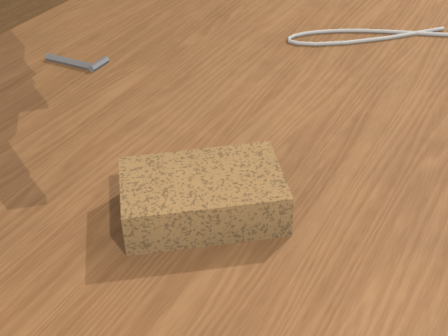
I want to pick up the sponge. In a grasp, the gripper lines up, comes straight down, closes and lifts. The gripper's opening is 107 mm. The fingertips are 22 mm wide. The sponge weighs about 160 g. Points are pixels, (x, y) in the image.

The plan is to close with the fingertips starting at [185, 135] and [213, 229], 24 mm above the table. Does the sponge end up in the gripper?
Yes
